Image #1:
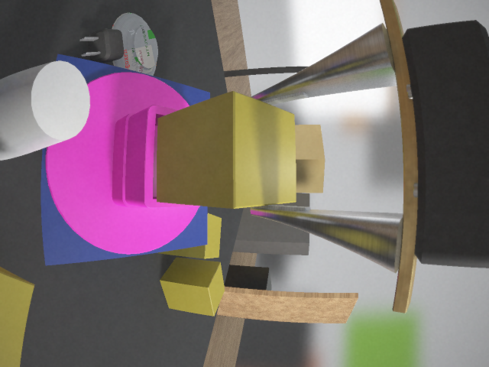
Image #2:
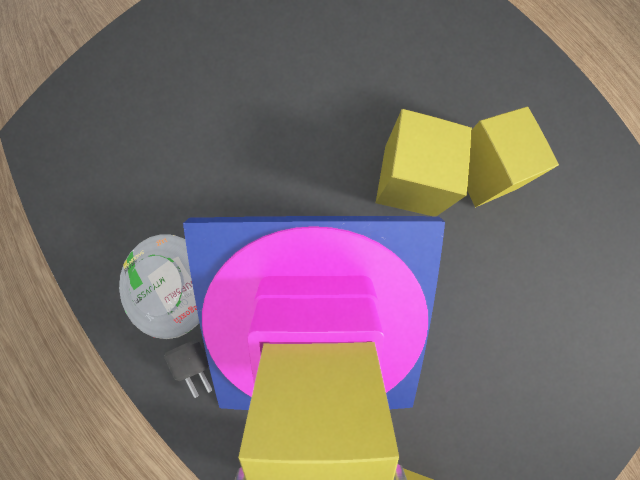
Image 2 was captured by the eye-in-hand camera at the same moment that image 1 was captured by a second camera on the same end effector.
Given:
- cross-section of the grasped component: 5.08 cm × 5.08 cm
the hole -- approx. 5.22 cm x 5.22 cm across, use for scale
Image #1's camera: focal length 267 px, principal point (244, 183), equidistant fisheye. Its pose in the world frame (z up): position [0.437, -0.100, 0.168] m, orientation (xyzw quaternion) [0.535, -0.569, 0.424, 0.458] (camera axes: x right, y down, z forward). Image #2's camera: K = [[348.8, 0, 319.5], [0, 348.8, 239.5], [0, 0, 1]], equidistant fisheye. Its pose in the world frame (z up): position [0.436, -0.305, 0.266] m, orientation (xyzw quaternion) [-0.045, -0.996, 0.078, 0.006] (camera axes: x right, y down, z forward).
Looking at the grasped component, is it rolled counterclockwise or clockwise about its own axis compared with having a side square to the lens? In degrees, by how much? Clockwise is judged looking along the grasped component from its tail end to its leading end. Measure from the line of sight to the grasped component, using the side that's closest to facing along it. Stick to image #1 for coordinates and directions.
8° clockwise
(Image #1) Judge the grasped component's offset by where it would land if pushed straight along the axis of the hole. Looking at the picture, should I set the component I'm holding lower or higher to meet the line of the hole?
higher
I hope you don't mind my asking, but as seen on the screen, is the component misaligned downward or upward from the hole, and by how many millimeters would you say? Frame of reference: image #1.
Downward, 2.1 mm
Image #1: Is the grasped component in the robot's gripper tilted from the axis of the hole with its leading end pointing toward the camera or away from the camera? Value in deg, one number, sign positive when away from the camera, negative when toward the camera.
-1
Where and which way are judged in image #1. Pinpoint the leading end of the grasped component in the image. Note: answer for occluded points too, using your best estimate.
(189, 161)
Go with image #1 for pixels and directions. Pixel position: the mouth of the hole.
(188, 158)
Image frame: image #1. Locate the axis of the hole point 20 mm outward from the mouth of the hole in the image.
(207, 156)
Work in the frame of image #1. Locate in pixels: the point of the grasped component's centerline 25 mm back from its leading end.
(214, 158)
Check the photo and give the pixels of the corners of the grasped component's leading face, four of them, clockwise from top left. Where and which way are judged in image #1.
(158, 119), (217, 130), (217, 198), (157, 200)
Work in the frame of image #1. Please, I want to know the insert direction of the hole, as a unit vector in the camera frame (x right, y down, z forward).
[-0.74, 0.00, 0.67]
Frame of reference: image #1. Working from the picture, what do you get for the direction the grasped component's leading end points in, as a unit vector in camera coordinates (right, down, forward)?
[-0.75, 0.01, 0.66]
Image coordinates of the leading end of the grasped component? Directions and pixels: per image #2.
(320, 382)
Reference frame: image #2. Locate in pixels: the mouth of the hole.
(316, 382)
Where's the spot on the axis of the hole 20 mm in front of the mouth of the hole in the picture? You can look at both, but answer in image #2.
(316, 412)
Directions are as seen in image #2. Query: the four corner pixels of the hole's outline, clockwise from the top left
(259, 341), (372, 341), (364, 414), (268, 415)
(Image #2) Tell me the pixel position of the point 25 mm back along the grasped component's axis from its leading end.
(320, 420)
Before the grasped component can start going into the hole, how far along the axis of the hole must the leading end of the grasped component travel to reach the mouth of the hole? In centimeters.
0.07 cm
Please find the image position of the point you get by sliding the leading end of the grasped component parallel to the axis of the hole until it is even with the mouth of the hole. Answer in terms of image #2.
(320, 381)
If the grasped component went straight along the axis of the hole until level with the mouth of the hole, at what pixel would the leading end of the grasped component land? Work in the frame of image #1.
(188, 161)
